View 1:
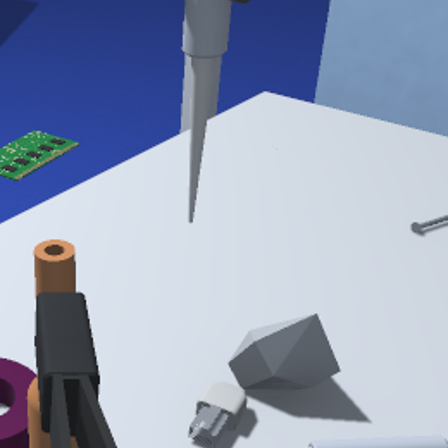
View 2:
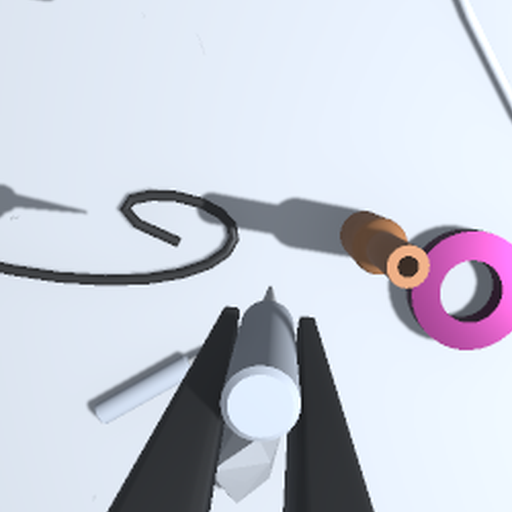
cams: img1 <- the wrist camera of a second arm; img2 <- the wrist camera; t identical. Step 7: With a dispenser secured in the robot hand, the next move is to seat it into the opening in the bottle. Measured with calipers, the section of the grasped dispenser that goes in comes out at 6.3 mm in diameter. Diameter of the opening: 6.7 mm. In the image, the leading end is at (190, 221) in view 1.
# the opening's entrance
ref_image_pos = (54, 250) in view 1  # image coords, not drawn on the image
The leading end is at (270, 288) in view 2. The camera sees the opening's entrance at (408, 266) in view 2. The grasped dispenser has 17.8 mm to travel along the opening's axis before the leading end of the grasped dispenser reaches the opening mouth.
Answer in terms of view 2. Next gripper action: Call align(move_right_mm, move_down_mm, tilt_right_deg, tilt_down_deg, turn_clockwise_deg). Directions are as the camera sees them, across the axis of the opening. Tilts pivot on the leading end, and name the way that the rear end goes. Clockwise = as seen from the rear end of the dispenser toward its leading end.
align(42.4, -3.4, 0, 0, 0)
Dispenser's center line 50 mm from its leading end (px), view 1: (204, 52)
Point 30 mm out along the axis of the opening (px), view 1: (52, 165)
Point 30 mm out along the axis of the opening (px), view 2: (428, 281)
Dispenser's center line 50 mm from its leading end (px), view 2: (267, 325)
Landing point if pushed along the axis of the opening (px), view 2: (271, 278)
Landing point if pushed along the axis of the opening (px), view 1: (186, 273)
